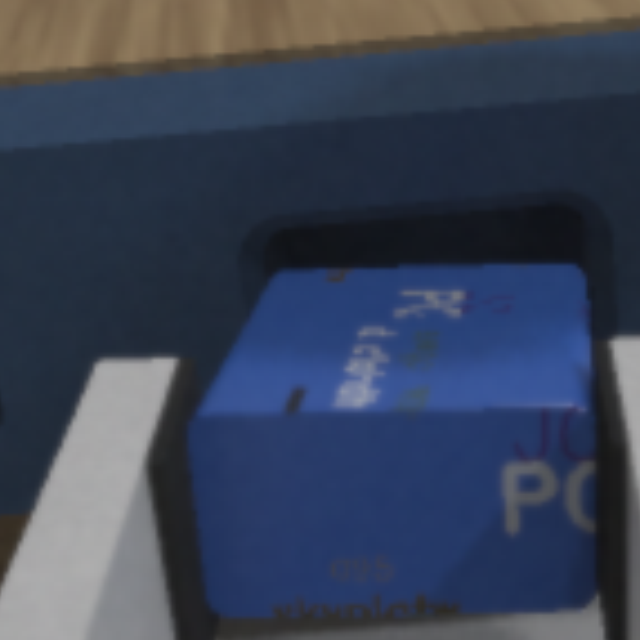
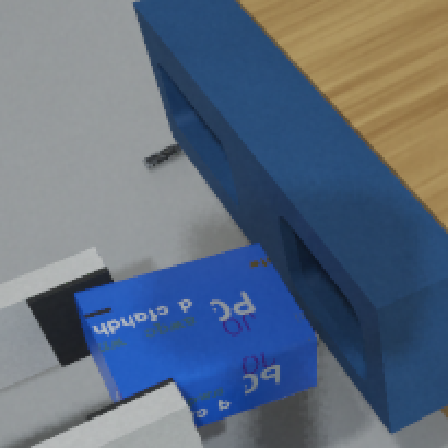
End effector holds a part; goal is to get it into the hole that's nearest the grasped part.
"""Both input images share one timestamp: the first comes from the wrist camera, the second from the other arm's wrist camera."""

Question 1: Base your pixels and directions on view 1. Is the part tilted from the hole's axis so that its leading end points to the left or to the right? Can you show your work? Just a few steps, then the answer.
Leading end at [430, 351]
30 mm back along its center line: [400, 490]
If it were straight, that would be at [425, 538]
The difference has a component of 25.9 px to the left
At about 14.46 px/mm, that's 25.9 / 14.46 = 1.8 mm
Its tail end leans asin(1.8 / 30) = 3° that way, so its leading end points to the right
=> Right
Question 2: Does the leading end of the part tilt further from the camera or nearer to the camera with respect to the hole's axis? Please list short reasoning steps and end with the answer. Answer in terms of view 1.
If it were straight, the part would be seen about 26° from end-on
It's seen about 19° from end-on
Its tail end leans 26 - 19 = 7° nearer to the camera, so its leading end points further from the camera
=> Further
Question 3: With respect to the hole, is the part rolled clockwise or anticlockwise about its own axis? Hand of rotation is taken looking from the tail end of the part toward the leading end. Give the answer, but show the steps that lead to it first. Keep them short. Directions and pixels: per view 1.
Across its leading end, its midline runs from [274, 355] to [587, 347]
Matched to the hole, that would run from [275, 362] to [587, 340]
So it's rolled about 3° clockwise
=> Clockwise
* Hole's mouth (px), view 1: [432, 314]
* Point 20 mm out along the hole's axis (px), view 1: [429, 419]
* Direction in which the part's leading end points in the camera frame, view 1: [0.03, -0.40, 0.92]
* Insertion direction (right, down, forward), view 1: [-0.03, -0.51, 0.86]
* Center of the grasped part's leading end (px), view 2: [286, 314]
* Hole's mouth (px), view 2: [322, 298]
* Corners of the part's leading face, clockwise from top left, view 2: [256, 238], [317, 336], [316, 390], [259, 295]
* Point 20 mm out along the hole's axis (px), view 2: [226, 341]
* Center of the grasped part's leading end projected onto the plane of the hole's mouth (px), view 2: [322, 298]
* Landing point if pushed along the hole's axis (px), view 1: [431, 315]
